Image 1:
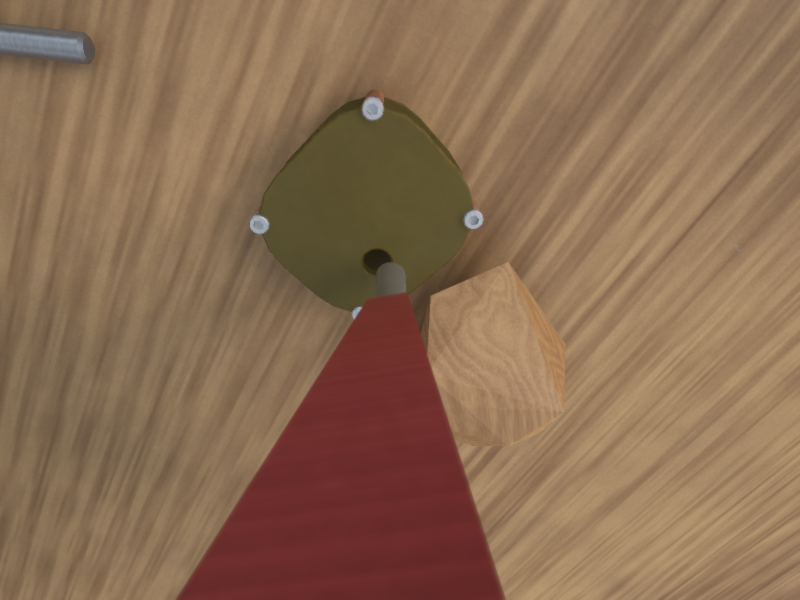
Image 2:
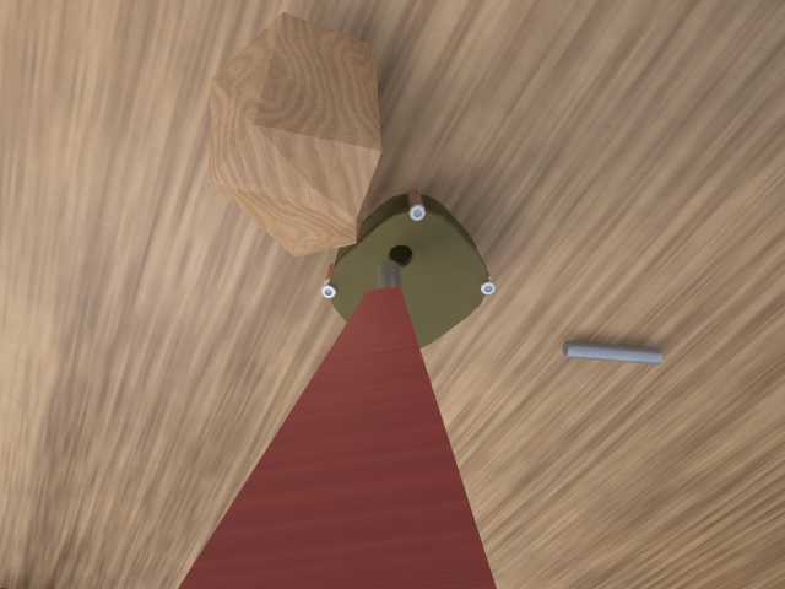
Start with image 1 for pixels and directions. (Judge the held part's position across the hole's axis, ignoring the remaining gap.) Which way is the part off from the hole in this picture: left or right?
right
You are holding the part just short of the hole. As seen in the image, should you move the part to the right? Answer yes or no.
No
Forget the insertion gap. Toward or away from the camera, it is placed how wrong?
Too much toward the camera
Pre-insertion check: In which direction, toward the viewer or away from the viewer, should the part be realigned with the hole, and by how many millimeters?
Away from the viewer, 1.1 mm
